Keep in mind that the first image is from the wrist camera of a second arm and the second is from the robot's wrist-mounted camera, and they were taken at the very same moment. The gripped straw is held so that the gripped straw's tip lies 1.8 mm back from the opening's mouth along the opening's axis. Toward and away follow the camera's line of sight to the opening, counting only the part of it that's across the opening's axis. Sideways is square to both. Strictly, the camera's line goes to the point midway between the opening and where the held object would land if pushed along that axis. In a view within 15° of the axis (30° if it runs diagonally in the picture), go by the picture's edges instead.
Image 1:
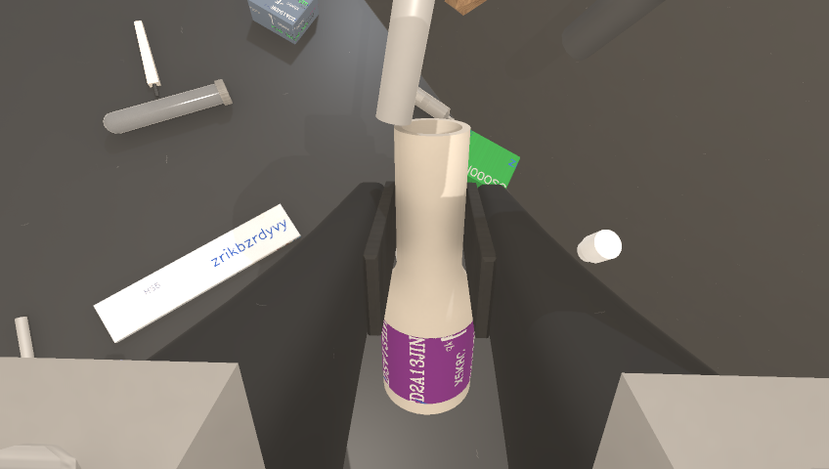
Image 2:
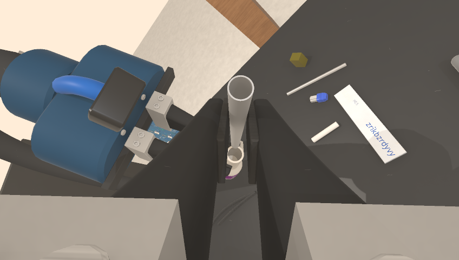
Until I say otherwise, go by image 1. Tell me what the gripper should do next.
Swing the gripped straw's back end 11.1° left and 2.4° to the far side, pivoting on its tip. Shift the gripped straw 7.4 mm right and 2.3 mm to the far side. Then slide it straight in.
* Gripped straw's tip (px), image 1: [393, 119]
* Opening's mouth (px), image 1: [432, 126]
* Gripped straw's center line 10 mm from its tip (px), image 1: [403, 63]
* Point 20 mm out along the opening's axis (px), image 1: [434, 10]
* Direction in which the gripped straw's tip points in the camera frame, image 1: [-0.20, 0.84, 0.50]
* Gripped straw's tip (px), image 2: [235, 144]
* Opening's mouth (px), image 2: [234, 154]
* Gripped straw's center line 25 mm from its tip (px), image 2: [235, 140]
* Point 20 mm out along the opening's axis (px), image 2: [237, 147]
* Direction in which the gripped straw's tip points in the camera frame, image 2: [0.00, 0.16, 0.99]
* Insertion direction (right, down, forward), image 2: [-0.10, 0.33, 0.94]
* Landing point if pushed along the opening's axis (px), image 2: [234, 145]
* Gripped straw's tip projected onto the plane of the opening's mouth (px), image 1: [393, 129]
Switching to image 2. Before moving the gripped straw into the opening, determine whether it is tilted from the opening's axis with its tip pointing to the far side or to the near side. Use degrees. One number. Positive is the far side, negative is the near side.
11.3
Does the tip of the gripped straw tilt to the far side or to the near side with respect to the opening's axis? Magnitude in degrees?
11.3° to the far side
